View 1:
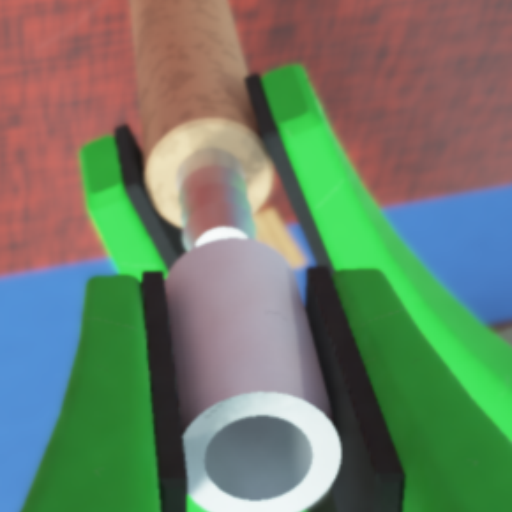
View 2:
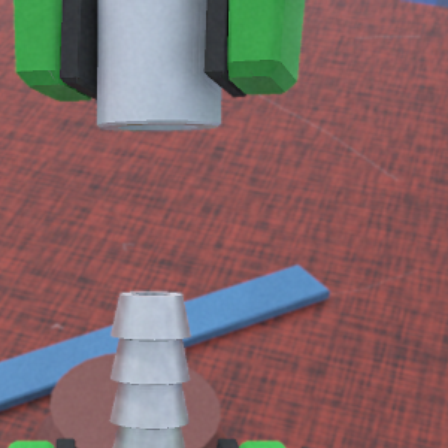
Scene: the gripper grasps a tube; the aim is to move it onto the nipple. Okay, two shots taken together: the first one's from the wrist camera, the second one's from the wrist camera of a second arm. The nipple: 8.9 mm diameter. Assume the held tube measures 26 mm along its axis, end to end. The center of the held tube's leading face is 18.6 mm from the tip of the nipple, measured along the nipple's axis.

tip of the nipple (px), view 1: (223, 254)
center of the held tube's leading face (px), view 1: (230, 294)
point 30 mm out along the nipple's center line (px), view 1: (251, 409)
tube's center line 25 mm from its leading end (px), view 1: (256, 447)
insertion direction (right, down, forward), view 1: [-0.01, -0.48, 0.88]
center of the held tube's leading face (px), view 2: (158, 127)
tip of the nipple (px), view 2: (151, 294)
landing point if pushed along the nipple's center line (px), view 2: (156, 290)
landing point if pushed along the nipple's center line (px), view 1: (214, 208)

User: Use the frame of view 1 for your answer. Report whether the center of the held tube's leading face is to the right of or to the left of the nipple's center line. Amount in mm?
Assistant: 0 mm

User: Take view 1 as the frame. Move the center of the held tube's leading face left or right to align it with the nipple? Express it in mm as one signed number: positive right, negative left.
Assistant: 0

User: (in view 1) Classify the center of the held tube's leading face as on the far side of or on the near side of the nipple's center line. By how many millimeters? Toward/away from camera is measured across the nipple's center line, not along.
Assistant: near side, 6 mm

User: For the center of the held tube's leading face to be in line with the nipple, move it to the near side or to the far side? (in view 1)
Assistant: far side
